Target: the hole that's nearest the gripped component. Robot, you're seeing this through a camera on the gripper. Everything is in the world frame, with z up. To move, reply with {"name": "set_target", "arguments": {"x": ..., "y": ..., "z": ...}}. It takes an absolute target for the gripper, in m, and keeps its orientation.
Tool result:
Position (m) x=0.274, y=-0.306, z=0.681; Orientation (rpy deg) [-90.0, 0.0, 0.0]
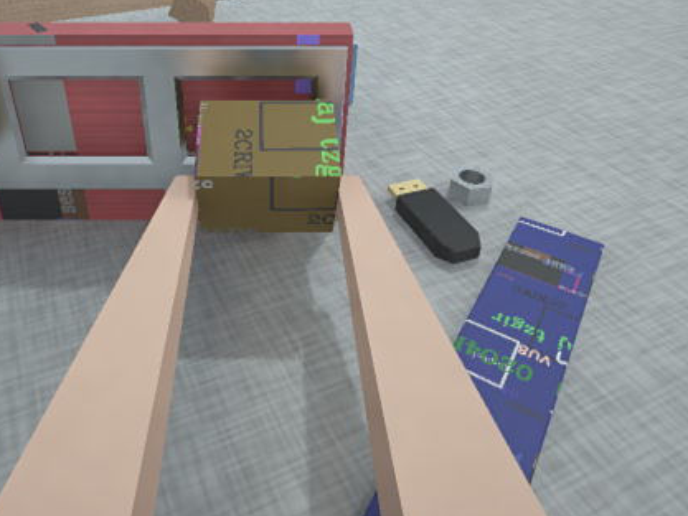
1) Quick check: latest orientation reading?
[-90.0, 0.0, 0.0]

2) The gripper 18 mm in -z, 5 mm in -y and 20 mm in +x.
{"name": "set_target", "arguments": {"x": 0.294, "y": -0.311, "z": 0.663}}
